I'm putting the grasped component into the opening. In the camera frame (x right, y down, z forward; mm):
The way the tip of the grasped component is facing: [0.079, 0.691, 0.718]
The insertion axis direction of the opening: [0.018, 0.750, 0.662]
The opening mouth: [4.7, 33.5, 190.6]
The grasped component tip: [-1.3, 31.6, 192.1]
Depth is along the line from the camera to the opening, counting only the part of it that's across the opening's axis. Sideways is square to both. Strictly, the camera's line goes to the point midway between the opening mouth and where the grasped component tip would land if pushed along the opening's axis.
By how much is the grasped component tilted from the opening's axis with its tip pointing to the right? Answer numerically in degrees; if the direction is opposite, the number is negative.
4

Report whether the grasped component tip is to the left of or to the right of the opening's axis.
Left

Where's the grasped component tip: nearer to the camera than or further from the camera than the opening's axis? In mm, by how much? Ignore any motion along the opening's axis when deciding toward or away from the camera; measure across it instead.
2.4 mm further

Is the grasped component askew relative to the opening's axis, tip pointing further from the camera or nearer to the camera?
Further
